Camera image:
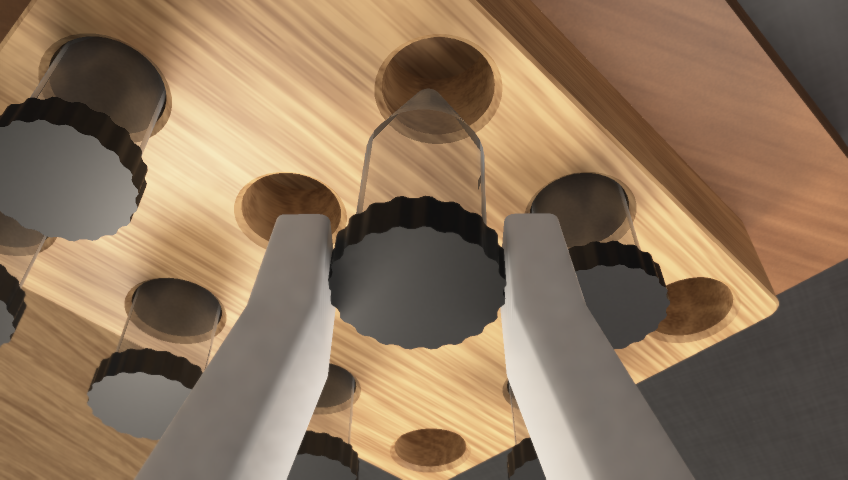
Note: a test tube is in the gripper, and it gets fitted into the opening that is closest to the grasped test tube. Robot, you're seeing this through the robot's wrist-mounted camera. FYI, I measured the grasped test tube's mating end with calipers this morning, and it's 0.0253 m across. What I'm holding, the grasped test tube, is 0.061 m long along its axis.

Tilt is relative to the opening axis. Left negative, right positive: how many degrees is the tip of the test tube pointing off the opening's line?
3°
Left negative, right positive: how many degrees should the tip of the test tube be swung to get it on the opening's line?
-3°
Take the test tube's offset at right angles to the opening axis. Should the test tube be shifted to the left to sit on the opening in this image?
No
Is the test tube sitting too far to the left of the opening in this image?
Yes
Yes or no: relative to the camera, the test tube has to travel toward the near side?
Yes
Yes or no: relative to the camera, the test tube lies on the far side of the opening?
Yes
